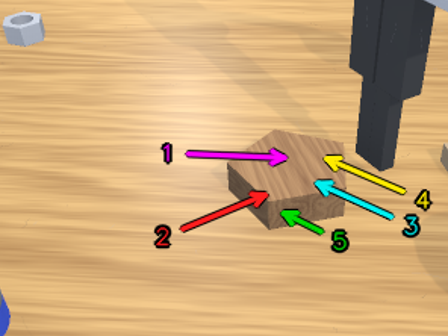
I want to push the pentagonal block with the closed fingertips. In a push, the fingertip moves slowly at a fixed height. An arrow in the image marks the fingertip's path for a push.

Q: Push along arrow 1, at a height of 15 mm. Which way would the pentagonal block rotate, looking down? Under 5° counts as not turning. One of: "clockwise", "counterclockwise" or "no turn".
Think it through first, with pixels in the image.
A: The push goes from (188, 153) to (284, 157).
In the image, it goes mostly right.
The center of mass is at (291, 177). Projected to the push's height, it's at (291, 172).
The push's line passes above the center of mass.
Pushing right, above the center of mass, turns it clockwise.
Answer: clockwise
